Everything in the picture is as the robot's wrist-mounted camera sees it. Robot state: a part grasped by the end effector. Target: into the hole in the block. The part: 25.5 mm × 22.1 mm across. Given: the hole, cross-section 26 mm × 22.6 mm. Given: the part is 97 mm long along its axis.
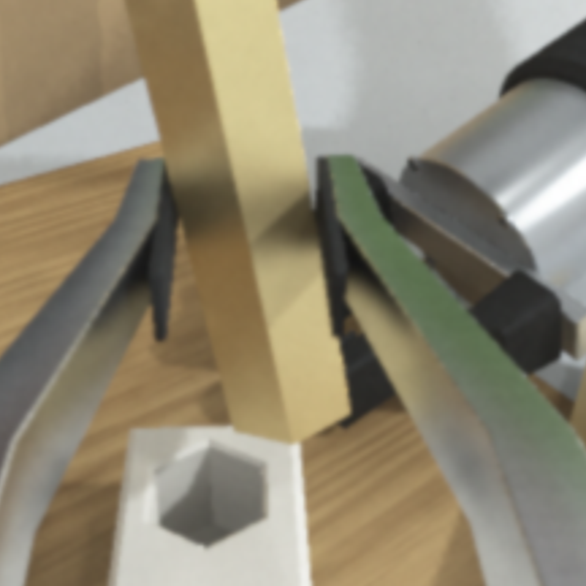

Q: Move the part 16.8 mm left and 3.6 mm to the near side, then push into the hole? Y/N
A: No. Swing the part's back end 10 degrees right and 6 degrees to the near side, pivoting on its tip. Then make that move, and push it straight in.
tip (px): [290, 401]
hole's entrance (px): [206, 490]
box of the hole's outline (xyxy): [148, 444, 263, 541]
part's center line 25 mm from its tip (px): [266, 291]
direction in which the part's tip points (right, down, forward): [0.19, 0.89, 0.42]
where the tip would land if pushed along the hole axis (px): [289, 474]
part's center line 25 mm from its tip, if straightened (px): [291, 297]
